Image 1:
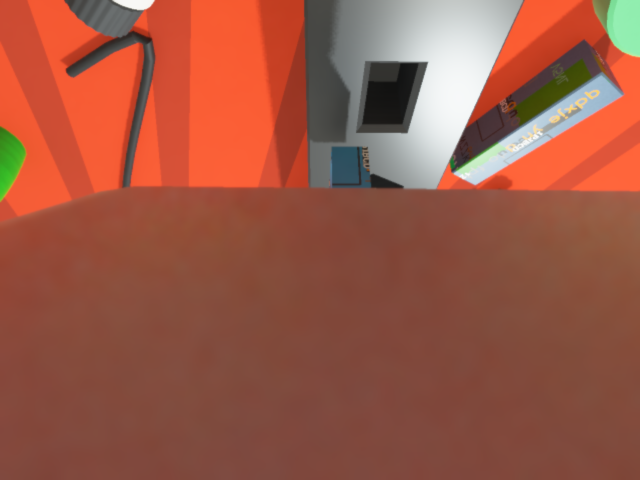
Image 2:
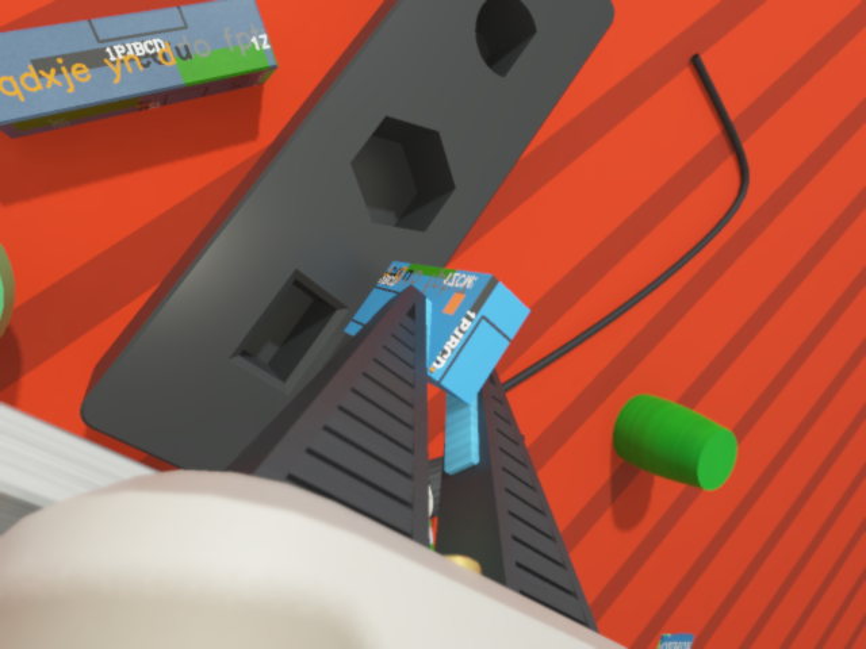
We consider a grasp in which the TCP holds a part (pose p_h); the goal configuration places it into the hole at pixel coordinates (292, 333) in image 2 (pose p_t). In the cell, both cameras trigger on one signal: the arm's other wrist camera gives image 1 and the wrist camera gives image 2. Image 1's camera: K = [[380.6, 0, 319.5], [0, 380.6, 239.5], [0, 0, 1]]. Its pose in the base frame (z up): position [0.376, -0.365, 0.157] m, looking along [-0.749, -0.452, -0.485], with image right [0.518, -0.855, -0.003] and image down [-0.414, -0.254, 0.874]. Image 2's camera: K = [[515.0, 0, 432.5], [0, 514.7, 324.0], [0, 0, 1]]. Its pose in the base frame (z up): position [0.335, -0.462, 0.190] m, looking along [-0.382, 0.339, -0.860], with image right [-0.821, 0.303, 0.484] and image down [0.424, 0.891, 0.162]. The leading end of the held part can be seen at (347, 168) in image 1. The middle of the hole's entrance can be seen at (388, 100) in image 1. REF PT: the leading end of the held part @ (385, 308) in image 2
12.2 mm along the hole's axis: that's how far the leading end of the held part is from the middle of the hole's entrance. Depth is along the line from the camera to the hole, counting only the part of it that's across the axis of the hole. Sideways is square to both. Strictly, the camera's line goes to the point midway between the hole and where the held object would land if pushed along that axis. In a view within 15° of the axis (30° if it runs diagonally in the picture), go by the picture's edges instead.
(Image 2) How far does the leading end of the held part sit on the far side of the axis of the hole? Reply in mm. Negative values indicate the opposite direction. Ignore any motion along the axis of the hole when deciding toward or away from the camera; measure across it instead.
15

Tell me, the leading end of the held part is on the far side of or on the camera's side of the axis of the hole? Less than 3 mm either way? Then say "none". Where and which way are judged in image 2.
far side

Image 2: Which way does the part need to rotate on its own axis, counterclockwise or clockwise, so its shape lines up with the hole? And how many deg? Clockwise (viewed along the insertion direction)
0°

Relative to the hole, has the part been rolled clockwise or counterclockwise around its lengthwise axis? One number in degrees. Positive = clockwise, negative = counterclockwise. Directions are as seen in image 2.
0
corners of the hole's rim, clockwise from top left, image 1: (371, 67), (419, 67), (403, 128), (362, 128)
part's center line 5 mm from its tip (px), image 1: (347, 179)
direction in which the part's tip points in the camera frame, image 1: [0.00, -0.87, 0.49]
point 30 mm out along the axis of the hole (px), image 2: (328, 358)
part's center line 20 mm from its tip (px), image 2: (422, 321)
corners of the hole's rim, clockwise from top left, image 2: (297, 279), (339, 310), (286, 385), (240, 357)
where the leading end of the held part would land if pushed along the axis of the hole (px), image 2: (367, 302)
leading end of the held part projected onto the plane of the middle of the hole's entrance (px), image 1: (346, 141)
